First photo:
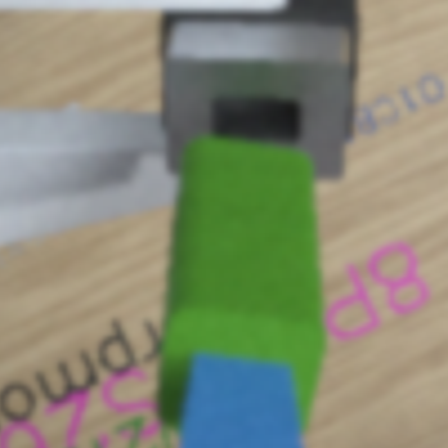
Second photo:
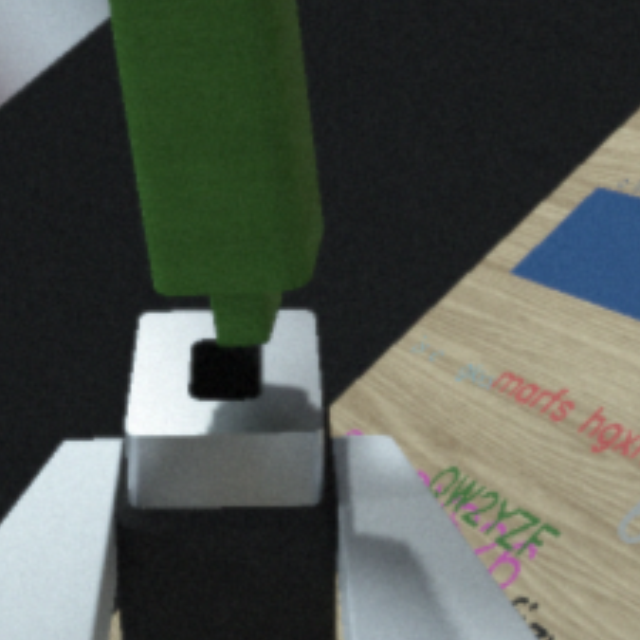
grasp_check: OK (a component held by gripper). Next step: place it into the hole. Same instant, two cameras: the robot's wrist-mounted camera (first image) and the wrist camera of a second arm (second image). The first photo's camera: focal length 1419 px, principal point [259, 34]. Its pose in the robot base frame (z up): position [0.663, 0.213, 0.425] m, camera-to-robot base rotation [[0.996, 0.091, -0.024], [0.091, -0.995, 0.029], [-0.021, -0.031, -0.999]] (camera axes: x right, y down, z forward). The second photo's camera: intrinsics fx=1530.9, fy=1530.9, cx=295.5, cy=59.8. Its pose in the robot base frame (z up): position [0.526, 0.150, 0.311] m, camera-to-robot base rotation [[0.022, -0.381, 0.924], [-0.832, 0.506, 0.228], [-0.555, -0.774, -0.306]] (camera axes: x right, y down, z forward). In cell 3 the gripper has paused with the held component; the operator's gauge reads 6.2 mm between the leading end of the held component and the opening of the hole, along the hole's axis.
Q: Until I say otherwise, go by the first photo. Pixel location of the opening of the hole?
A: [256, 121]
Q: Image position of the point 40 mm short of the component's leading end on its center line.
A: [239, 373]
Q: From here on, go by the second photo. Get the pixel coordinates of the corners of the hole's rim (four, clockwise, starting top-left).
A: [195, 340], [258, 339], [259, 397], [191, 398]
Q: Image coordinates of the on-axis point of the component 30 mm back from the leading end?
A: [210, 37]
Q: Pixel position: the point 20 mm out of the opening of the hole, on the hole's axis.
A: [222, 190]
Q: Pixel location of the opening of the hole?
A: [226, 368]
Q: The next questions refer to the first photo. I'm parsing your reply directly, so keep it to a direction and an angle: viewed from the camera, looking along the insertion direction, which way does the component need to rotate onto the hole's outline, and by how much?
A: counterclockwise 8.8°
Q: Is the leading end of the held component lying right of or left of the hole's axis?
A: Left
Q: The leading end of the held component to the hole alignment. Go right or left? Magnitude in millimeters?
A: Right, 1 mm
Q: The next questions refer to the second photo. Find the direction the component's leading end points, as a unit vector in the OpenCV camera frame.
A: [0.12, 0.94, 0.31]
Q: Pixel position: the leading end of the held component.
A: [250, 322]
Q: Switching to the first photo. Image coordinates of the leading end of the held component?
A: [241, 166]
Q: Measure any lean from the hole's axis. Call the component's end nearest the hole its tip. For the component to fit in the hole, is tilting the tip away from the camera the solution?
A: No
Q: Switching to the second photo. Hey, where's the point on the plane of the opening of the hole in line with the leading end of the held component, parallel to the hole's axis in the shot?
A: [251, 376]
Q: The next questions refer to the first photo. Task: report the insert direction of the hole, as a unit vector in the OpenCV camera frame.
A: [0.03, -0.53, 0.85]
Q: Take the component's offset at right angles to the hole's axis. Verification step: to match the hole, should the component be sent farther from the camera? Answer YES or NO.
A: NO
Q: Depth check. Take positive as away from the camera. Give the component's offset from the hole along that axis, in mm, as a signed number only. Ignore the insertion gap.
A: +3
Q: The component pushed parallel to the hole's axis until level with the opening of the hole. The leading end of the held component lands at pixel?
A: [243, 136]
